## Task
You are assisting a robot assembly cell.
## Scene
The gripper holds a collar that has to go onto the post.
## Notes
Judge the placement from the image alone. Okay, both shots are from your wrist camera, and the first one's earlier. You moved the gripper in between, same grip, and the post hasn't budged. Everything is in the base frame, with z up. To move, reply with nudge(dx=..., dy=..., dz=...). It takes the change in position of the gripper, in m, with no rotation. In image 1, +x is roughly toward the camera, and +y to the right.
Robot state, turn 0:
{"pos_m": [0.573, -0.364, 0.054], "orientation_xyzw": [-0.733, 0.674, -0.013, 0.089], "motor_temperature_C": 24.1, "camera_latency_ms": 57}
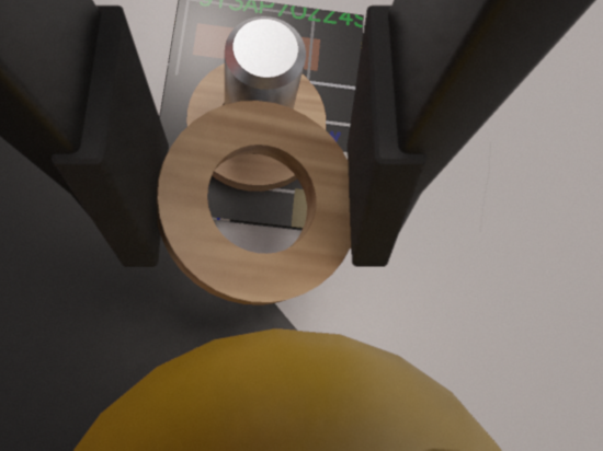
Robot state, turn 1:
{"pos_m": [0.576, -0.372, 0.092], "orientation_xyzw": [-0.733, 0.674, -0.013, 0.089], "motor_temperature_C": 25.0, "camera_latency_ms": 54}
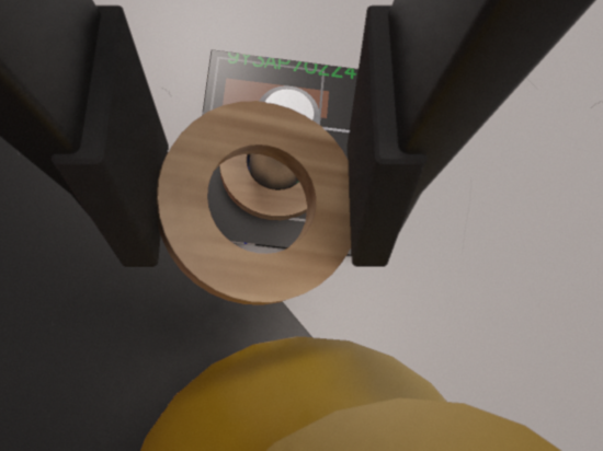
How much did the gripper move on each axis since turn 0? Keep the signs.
[0.003, -0.008, 0.038]
